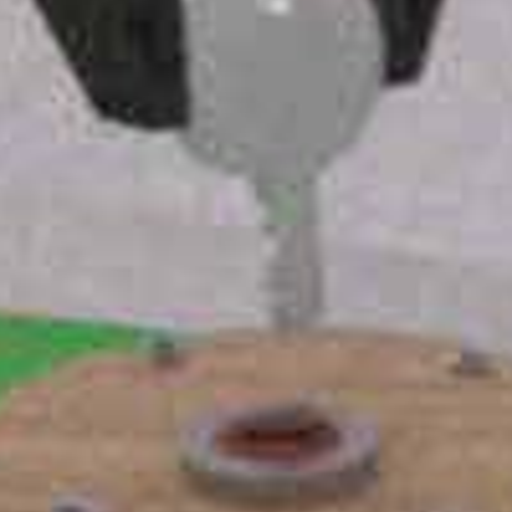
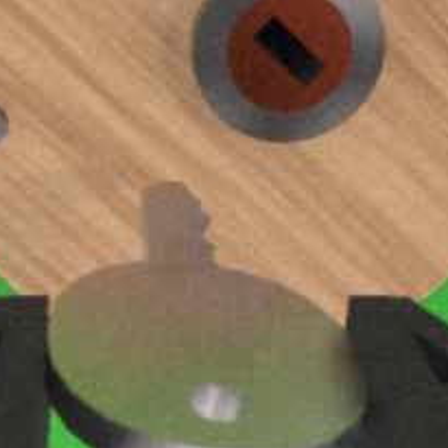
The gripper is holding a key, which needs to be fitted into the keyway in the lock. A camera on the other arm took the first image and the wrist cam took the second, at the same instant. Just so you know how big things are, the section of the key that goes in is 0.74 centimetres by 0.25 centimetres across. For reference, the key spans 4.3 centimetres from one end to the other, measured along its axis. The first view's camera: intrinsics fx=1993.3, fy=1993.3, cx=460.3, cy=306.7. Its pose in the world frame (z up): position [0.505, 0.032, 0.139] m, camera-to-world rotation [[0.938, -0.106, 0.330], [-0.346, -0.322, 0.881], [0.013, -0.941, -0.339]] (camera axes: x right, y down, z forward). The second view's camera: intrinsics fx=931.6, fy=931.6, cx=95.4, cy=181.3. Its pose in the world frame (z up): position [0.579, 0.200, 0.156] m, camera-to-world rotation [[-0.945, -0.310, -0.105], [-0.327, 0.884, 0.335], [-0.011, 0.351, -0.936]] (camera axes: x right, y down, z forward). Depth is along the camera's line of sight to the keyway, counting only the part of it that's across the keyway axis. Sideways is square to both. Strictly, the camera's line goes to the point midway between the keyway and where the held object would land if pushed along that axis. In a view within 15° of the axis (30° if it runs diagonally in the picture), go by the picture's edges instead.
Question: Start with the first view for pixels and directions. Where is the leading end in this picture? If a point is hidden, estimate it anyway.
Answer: [292, 341]
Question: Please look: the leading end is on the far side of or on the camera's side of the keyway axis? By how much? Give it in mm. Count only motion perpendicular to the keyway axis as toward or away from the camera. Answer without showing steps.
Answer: 19.2 mm to the far side
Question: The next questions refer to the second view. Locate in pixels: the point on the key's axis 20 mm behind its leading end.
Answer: [189, 287]
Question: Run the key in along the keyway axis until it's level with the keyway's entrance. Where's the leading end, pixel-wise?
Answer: [171, 181]
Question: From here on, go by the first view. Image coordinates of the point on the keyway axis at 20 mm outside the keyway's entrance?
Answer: [274, 250]
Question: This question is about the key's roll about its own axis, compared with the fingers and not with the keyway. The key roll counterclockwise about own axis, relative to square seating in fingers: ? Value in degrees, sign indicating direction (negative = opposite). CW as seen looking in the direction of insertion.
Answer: -7
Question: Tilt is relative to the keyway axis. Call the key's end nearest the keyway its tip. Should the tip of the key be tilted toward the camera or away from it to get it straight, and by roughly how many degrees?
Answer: Away from the camera, 3°
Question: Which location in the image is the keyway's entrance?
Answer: [277, 436]
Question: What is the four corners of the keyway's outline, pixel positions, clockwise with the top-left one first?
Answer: [240, 429], [319, 432], [315, 444], [235, 441]
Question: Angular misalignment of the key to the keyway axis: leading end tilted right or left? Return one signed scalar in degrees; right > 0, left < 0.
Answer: 3
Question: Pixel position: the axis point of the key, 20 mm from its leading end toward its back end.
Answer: [279, 164]
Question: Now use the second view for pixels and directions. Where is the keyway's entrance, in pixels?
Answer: [289, 51]
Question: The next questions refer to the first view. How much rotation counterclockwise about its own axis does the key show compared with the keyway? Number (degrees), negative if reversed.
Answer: 36
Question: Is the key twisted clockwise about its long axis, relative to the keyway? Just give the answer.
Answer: no
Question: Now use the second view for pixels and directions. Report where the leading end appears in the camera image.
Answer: [172, 191]
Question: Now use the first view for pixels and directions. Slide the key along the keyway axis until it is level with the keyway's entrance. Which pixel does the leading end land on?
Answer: [292, 367]
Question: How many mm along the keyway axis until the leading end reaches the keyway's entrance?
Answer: 3.1 mm
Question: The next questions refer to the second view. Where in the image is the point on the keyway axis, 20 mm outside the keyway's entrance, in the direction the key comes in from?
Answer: [331, 102]
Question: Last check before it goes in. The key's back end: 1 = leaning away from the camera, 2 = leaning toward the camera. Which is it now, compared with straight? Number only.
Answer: 1
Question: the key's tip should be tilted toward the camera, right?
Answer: no
